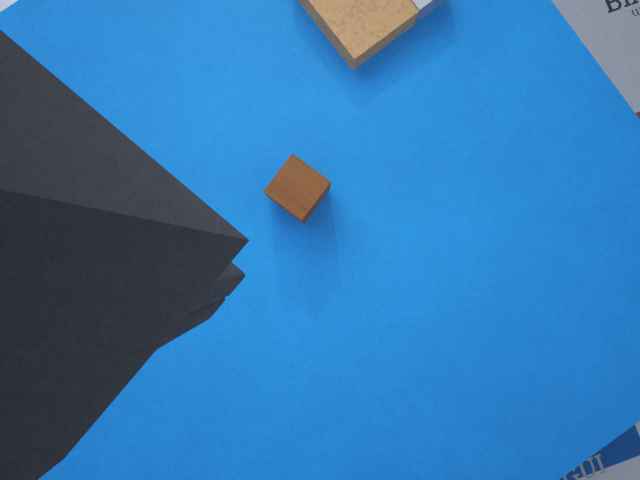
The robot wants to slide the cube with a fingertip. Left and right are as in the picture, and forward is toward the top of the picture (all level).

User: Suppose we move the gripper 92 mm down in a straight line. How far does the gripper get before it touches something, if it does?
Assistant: All the way
